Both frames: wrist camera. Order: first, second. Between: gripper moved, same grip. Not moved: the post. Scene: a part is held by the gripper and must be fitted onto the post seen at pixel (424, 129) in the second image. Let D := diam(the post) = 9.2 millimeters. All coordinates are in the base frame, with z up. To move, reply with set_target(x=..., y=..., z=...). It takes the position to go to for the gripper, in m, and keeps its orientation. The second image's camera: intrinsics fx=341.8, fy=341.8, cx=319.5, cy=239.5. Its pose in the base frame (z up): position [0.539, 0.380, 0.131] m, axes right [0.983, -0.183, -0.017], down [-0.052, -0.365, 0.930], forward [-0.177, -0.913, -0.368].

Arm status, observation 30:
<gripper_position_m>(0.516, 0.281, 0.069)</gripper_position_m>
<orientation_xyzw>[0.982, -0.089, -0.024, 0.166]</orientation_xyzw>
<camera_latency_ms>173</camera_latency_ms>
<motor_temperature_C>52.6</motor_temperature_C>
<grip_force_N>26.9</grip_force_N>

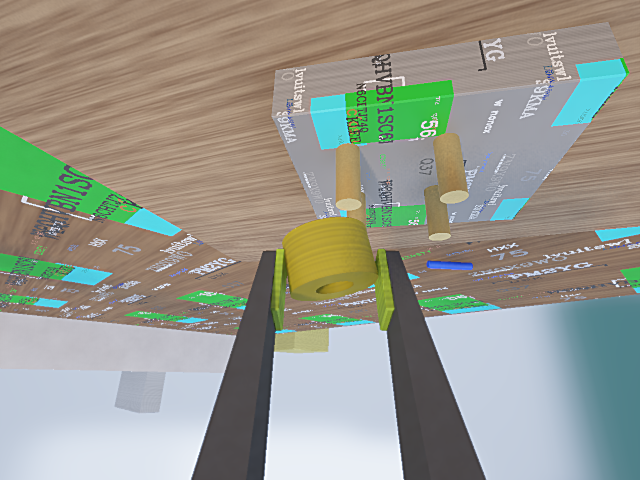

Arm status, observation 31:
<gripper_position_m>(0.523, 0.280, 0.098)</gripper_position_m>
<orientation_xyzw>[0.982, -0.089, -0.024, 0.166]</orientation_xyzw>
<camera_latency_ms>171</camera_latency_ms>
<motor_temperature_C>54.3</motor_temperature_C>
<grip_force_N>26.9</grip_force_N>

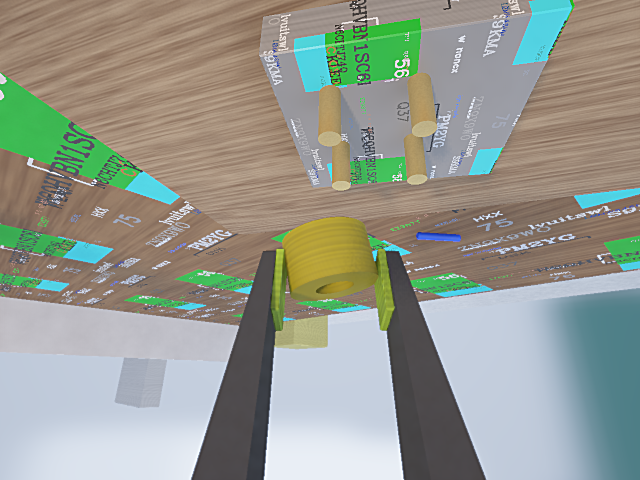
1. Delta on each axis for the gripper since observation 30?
(0.007, -0.001, 0.029)
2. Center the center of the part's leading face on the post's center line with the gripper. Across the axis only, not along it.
set_target(x=0.559, y=0.269, z=0.098)
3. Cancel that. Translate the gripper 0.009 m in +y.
set_target(x=0.523, y=0.289, z=0.098)
